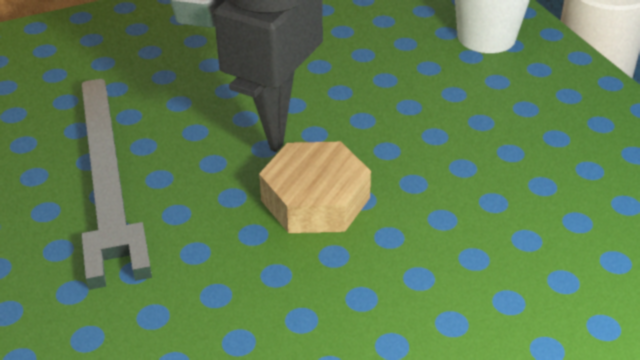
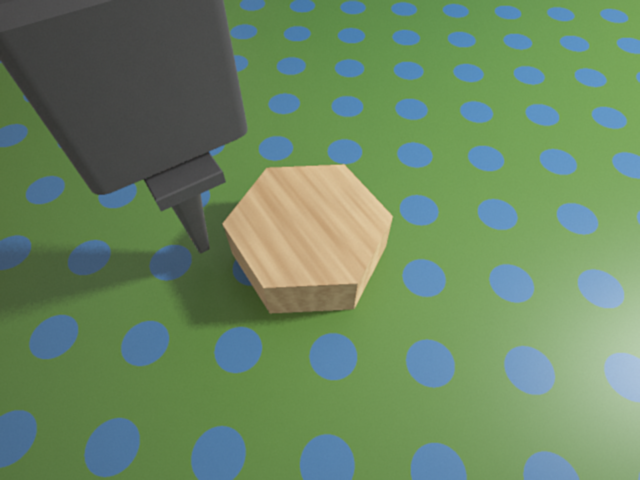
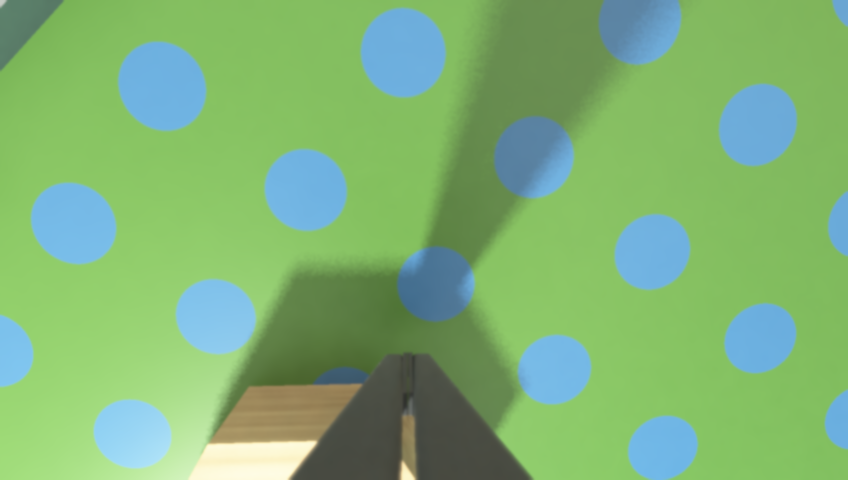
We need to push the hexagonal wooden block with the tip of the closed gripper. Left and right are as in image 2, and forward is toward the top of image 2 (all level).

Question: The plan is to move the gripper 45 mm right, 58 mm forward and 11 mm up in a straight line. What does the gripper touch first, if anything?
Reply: The hexagonal wooden block
